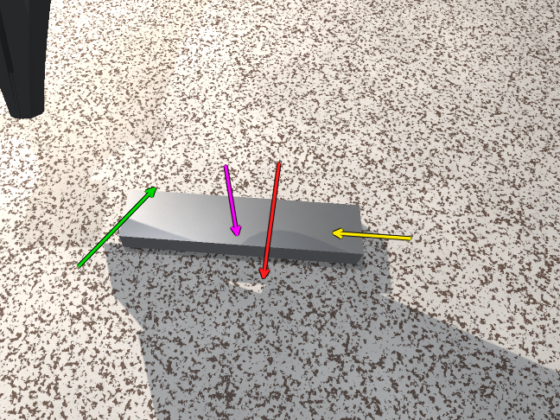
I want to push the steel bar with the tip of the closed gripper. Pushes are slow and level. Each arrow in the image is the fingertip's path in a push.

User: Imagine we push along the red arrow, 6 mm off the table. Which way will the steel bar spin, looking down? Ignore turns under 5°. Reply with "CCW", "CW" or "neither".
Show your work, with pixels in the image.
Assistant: The push goes from (279, 163) to (263, 276).
In the image, it goes mostly down.
The center of mass is at (240, 226).
The push's line passes right of the center of mass.
Pushing down, right of the center of mass, turns it clockwise.
Answer: CW
